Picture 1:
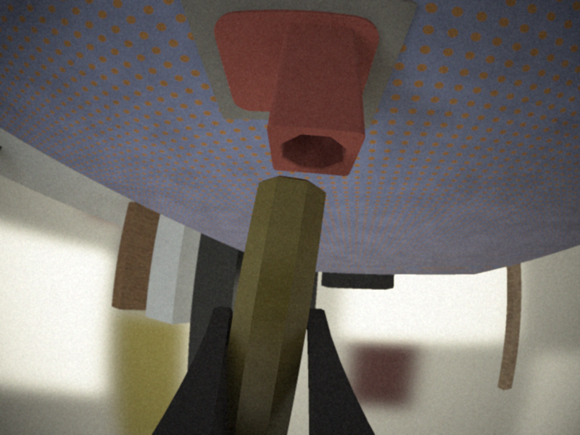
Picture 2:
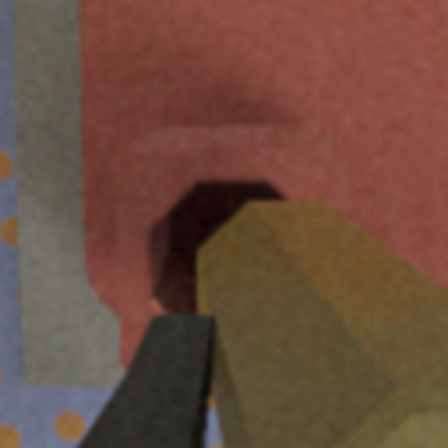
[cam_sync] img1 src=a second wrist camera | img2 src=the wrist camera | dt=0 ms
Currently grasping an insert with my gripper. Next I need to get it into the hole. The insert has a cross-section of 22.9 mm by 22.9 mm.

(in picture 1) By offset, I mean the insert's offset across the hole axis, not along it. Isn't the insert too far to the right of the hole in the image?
No
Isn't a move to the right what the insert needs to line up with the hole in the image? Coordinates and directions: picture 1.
Yes
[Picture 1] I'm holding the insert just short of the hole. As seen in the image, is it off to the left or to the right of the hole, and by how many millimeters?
To the left, 7 mm
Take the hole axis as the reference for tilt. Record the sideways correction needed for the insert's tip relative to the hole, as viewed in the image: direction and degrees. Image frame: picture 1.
Left, 4°
